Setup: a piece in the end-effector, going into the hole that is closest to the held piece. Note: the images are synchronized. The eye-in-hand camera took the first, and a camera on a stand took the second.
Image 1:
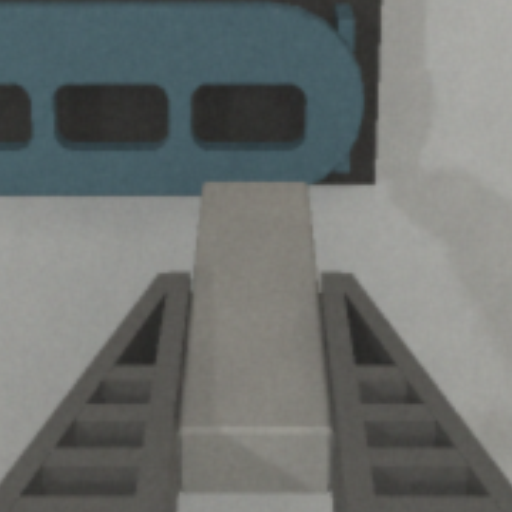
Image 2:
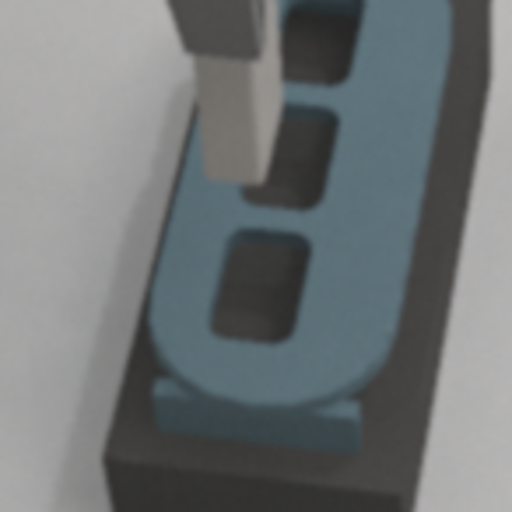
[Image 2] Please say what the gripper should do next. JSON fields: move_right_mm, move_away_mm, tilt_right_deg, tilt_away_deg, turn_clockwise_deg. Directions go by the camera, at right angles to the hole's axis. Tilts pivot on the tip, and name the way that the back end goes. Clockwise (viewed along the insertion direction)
{"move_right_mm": 0.3, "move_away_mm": 1.2, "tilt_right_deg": 0, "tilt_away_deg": 0, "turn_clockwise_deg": 0}
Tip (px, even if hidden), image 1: (255, 205)
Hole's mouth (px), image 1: (248, 117)
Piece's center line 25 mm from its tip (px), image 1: (255, 287)
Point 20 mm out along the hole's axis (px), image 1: (247, 161)
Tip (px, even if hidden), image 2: (244, 139)
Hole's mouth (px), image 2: (260, 285)
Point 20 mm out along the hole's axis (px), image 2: (252, 205)
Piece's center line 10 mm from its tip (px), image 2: (240, 94)
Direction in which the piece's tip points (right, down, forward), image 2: [0.02, 0.61, 0.79]
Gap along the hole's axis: 36.8 mm
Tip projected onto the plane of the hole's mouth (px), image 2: (258, 291)
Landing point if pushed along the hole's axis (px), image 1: (255, 117)
